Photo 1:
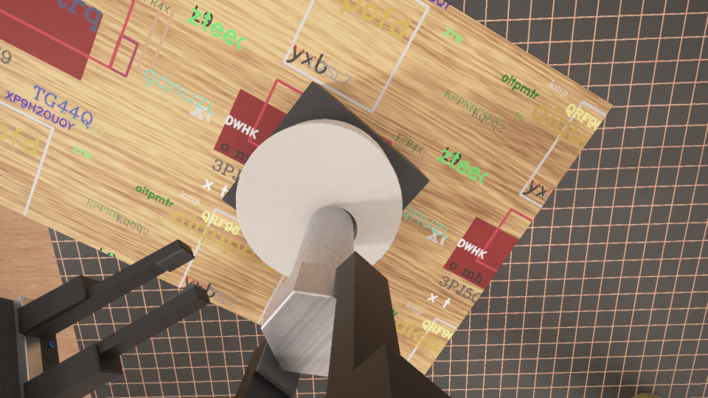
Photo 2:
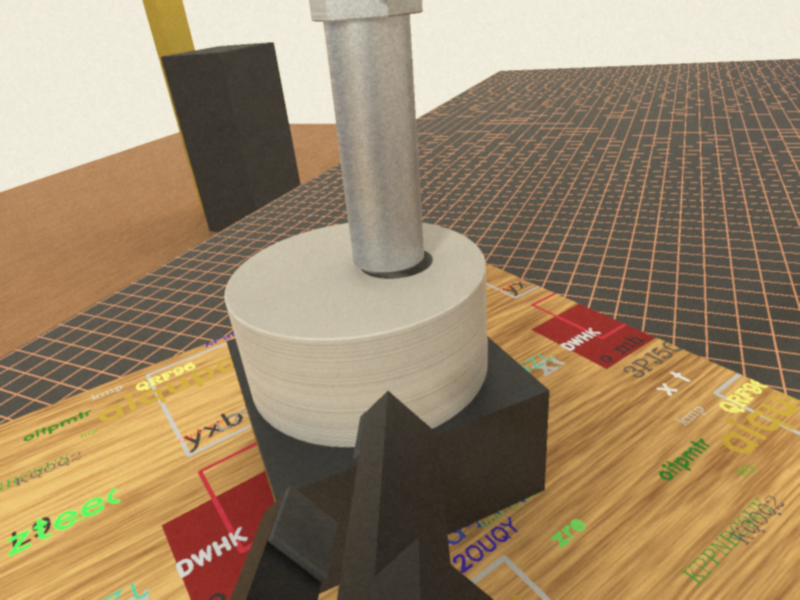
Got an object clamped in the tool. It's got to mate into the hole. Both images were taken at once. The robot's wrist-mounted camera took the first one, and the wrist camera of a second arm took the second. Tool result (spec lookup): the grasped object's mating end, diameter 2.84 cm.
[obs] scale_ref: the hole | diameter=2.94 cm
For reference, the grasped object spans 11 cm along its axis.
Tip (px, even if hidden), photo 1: [330, 226]
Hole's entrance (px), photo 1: [333, 229]
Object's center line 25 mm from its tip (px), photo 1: [328, 241]
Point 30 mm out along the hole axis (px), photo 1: [330, 247]
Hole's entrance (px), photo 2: [396, 262]
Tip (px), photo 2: [389, 260]
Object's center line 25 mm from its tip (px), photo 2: [383, 200]
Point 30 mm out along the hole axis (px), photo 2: [388, 190]
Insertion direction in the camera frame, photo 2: [0.09, 0.87, 0.49]
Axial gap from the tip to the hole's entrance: 1.4 mm
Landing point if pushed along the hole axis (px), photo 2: [389, 263]
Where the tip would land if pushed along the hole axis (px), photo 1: [330, 225]

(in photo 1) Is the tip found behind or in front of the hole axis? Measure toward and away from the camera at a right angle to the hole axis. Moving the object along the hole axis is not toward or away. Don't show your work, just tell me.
In front

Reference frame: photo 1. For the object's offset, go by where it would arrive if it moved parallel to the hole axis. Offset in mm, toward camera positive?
1.8 mm

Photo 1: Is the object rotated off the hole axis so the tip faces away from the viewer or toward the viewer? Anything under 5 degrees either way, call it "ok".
ok

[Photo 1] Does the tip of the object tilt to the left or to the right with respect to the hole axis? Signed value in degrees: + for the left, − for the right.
+1.0

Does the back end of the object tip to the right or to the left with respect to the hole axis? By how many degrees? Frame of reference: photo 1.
1.0 degrees right

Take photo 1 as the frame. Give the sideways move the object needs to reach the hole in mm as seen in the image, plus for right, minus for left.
+2.4 mm

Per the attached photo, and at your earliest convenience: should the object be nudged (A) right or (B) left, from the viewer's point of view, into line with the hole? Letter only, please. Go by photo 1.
A

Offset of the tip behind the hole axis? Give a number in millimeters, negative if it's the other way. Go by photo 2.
-0.7

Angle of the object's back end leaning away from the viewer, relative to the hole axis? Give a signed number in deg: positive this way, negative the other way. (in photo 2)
+0.3
